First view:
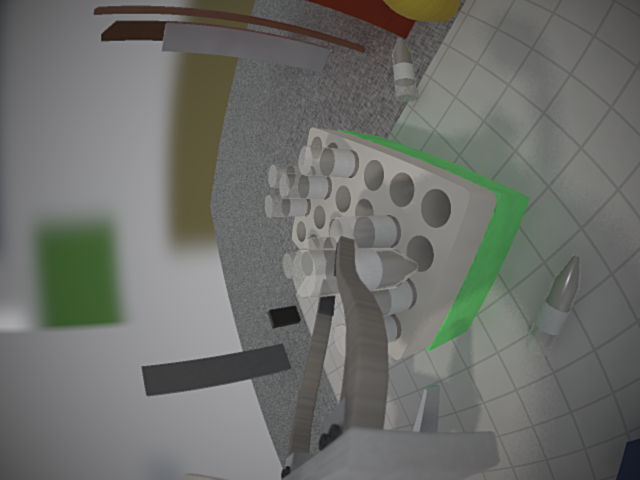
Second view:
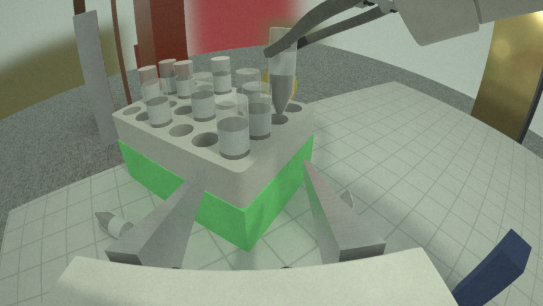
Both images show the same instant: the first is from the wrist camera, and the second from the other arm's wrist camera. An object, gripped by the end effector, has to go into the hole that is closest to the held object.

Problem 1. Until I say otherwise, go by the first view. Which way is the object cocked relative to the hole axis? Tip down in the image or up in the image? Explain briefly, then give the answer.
Tip at [414, 266]
50 mm back along its center line: [355, 270]
If it were straight, that would be at [354, 277]
The difference has a component of 6.6 px up in the image
At about 1.8 px/mm, that's 6.6 / 1.8 = 3.7 mm
Its back end leans asin(3.7 / 50) = 4° that way, so its tip points down in the image
=> down
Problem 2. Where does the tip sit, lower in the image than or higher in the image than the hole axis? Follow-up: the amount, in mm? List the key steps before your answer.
Tip at [414, 266], hole at [419, 253]
Gap along the axis ≈ 9.0 mm
Pushed straight in, it lands at [423, 264]
Its miss has a component of 11.7 px down in the image
Scale that way ≈ 1.46 px/mm
Offset = 11.7 / 1.46 = 8.0 mm
=> lower, 8.0 mm
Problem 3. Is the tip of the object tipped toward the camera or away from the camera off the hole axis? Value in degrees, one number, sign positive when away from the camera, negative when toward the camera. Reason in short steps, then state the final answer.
Tip at [414, 266]
50 mm back along its center line: [355, 270]
If it were straight, that would be at [354, 277]
The difference has a component of 1.6 px toward the camera
At about 1.05 px/mm, that's 1.6 / 1.05 = 1.5 mm
Its back end leans asin(1.5 / 50) = 2° that way, so its tip points away from the camera
=> +2
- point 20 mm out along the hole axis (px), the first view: [399, 256]
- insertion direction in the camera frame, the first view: [0.87, -0.06, 0.49]
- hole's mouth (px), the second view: [276, 119]
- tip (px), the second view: [279, 114]
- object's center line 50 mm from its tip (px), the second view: [282, 63]
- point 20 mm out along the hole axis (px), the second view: [276, 100]
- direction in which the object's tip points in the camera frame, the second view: [-0.04, 0.86, 0.51]
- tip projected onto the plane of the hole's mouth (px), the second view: [279, 122]
